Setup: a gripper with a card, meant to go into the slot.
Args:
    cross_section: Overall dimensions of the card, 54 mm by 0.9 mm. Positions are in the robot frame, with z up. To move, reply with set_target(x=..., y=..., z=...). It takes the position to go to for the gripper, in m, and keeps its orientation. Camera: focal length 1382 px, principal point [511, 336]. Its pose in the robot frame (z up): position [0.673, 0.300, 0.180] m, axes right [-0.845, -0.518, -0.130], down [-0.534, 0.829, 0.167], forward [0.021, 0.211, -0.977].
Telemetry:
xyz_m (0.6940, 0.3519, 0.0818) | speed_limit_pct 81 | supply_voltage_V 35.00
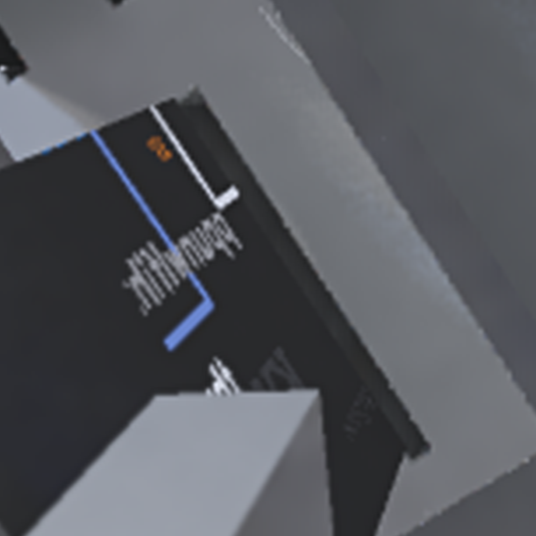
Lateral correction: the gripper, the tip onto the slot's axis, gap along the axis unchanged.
set_target(x=0.6933, y=0.3519, z=0.0818)
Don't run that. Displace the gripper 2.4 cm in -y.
set_target(x=0.6940, y=0.3279, z=0.0818)
